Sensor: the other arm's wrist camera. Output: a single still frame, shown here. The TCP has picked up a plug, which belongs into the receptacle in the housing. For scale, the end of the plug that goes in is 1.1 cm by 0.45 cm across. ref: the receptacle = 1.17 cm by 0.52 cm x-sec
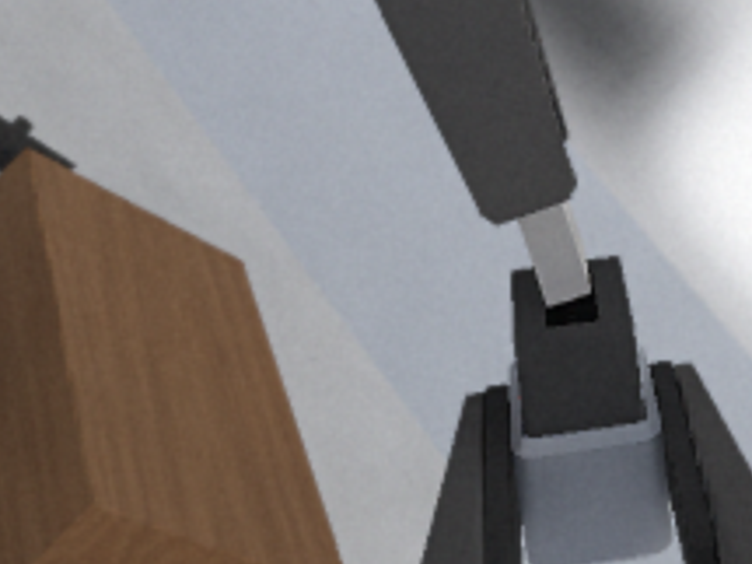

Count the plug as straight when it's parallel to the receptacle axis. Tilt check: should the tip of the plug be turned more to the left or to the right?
left

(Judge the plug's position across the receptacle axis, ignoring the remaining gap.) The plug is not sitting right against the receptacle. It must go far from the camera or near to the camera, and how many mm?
Near to the camera, by 3.6 mm.

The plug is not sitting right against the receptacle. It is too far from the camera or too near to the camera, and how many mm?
Too far from the camera, by 3.6 mm.
